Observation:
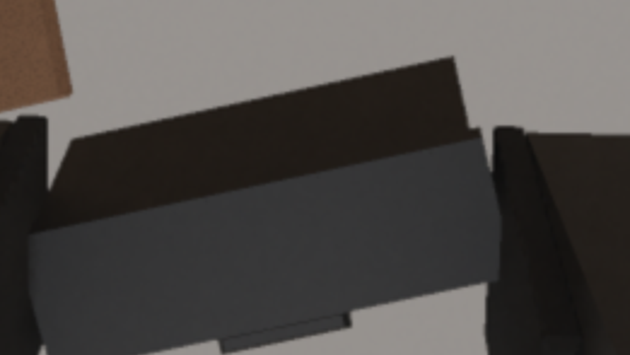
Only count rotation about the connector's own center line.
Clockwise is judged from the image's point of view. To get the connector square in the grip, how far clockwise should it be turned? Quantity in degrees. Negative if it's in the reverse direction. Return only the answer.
+14

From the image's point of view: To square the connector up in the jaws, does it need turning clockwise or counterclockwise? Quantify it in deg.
Clockwise, 14°

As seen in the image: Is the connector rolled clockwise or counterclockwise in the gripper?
Counterclockwise
